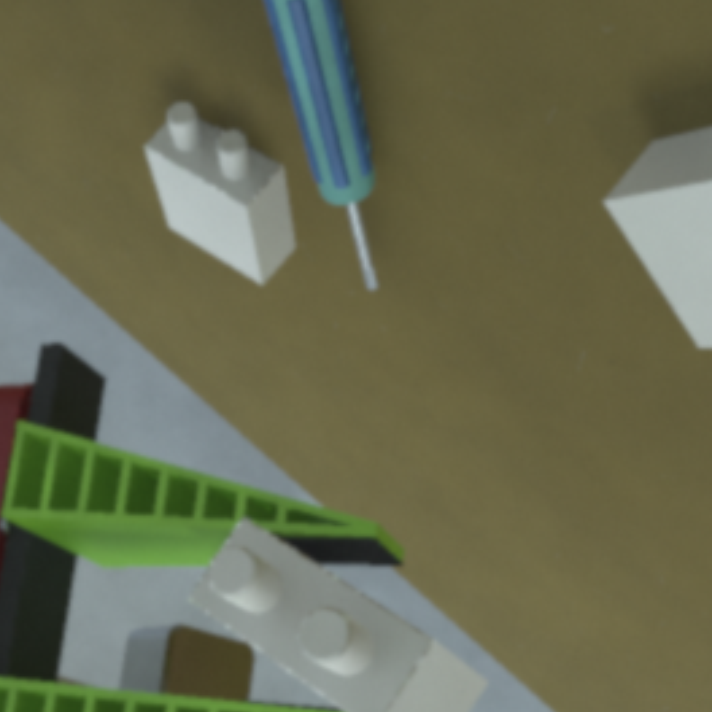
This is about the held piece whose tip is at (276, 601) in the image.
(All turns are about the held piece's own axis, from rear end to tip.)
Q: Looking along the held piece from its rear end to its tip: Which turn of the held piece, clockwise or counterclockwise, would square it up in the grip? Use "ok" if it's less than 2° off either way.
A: Clockwise
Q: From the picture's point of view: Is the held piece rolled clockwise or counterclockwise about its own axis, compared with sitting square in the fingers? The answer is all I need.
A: Clockwise
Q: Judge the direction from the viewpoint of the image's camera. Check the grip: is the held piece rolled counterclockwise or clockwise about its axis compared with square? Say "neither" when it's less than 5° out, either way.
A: Clockwise
